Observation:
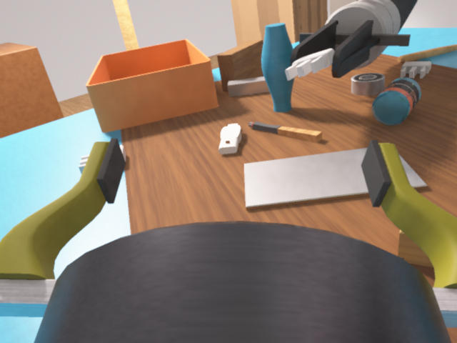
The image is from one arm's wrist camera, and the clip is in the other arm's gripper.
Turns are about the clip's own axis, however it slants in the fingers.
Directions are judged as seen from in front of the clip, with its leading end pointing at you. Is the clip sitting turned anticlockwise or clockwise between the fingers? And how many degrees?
anticlockwise, 19°
